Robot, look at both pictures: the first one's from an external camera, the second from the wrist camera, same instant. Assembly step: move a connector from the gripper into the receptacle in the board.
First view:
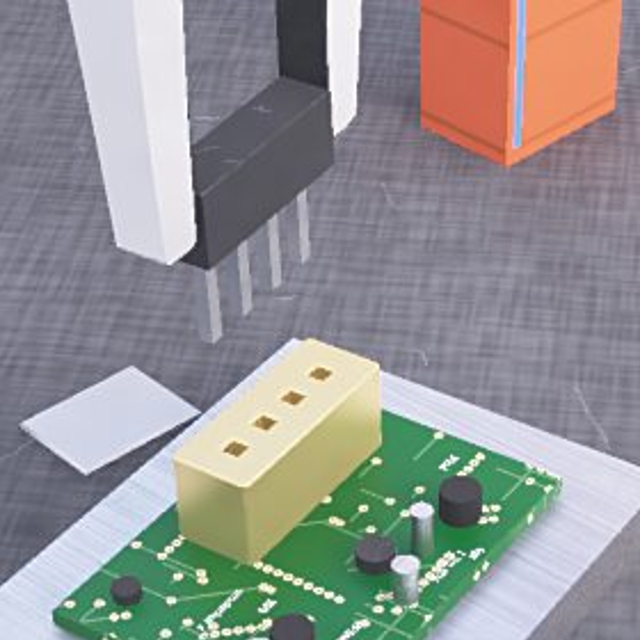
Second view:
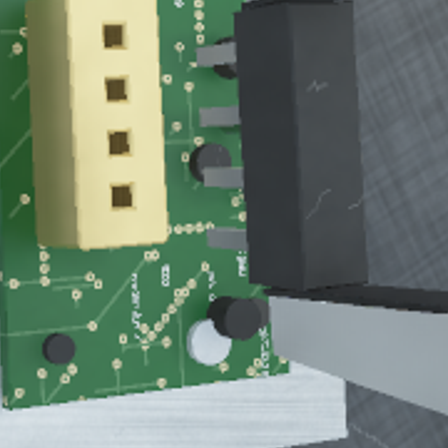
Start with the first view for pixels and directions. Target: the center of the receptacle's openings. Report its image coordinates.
(278, 408)

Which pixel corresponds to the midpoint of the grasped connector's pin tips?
(256, 296)

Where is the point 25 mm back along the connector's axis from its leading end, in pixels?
(244, 152)

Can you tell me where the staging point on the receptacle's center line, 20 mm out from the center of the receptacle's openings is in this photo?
(272, 304)

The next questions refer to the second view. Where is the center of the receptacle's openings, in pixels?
(119, 116)

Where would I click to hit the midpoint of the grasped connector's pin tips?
(209, 147)

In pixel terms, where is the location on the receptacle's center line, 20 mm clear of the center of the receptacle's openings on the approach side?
(182, 108)

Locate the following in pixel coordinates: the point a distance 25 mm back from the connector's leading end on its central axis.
(314, 145)

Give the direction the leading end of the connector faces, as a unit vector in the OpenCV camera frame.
[-0.44, -0.01, 0.90]

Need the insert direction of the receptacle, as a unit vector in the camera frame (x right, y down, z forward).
[-0.44, 0.02, 0.90]

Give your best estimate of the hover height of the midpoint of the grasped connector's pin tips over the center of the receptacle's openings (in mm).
25 mm

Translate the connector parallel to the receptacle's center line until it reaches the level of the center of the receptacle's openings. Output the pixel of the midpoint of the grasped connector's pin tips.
(128, 152)

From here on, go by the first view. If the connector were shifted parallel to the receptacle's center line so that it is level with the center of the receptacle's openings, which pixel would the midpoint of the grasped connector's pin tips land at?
(265, 427)

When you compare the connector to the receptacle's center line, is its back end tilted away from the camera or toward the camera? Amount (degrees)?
Toward, 1°

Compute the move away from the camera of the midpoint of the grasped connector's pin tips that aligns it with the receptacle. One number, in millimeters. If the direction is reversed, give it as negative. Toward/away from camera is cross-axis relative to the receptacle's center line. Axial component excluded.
5

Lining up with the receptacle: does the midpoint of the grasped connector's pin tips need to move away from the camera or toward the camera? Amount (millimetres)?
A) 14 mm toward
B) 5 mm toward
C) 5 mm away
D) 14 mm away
C
